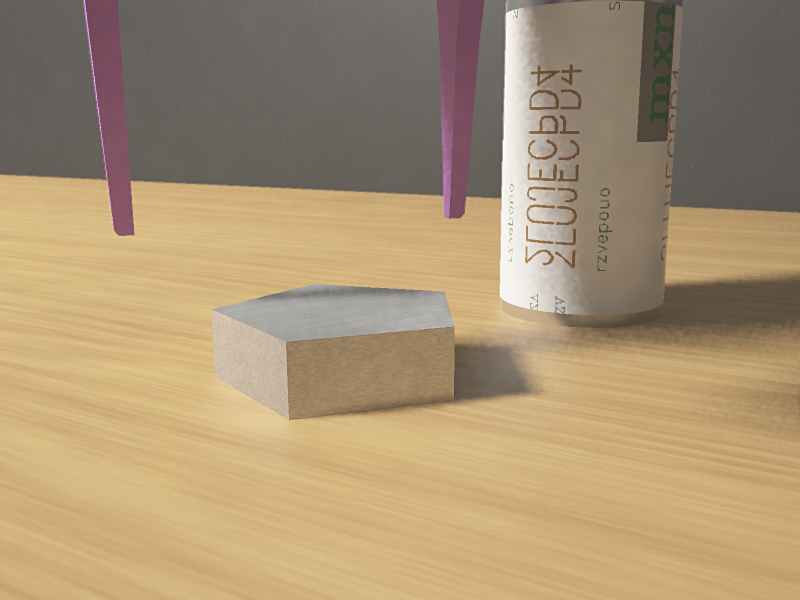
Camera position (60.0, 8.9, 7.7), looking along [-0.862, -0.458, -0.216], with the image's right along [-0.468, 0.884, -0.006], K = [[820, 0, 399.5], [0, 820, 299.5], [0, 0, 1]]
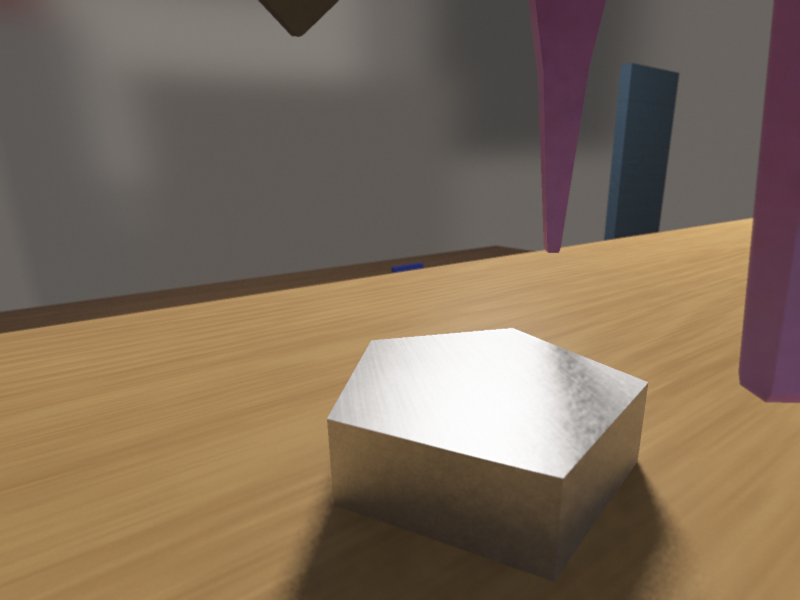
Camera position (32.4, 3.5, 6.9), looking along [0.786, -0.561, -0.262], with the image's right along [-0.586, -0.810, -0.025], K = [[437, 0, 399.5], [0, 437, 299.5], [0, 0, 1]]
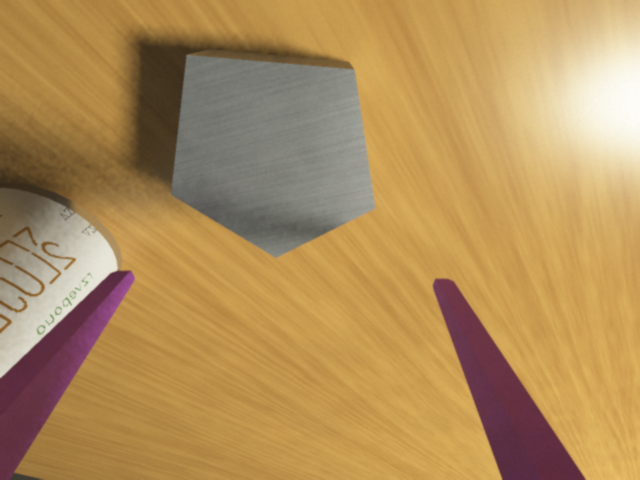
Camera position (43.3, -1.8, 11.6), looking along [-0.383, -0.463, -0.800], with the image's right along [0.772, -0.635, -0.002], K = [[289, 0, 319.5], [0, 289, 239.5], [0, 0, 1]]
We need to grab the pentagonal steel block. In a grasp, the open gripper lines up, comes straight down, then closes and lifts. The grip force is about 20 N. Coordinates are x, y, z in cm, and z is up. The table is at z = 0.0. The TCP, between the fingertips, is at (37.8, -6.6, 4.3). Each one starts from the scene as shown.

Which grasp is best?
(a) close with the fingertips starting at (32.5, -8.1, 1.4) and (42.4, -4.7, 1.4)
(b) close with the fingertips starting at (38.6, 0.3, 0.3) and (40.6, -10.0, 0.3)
(b)

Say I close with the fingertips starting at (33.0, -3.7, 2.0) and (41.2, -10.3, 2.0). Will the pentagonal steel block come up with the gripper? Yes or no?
No
